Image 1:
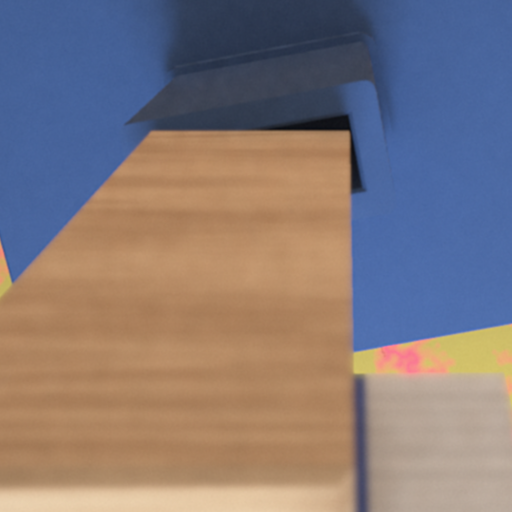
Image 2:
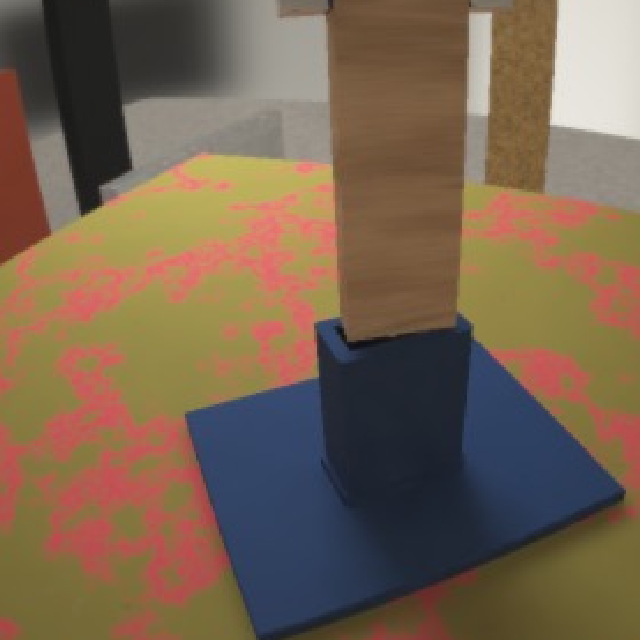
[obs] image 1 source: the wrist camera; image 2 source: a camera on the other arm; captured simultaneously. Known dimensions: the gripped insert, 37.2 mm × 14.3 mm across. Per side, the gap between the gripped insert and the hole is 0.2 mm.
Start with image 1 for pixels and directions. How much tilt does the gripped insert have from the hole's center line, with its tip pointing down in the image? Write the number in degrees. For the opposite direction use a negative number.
0.0
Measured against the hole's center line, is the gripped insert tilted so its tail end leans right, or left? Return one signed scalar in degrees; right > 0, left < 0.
0.0
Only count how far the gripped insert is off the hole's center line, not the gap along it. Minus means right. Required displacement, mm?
-1.3 mm
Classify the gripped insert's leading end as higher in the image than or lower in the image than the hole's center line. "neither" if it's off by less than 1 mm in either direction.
neither
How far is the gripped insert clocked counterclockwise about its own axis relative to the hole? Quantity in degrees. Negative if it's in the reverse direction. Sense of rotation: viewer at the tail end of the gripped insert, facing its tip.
-10.7
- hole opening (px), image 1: (259, 169)
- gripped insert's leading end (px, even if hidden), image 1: (252, 166)
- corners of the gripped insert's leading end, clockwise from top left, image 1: (159, 135), (343, 135), (343, 196), (162, 196)
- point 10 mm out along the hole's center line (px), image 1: (254, 182)
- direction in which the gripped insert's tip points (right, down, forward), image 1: [-0.02, -0.23, 0.97]
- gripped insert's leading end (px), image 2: (397, 325)
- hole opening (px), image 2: (393, 325)
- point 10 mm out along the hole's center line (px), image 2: (393, 300)
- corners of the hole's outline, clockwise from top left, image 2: (334, 327), (431, 303), (451, 323), (350, 349)
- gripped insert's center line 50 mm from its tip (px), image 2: (398, 187)
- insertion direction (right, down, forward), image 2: [0.02, 0.82, 0.58]
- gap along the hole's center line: 0.2 mm
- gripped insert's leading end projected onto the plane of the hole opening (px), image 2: (397, 325)
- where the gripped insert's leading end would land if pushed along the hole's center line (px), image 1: (252, 166)
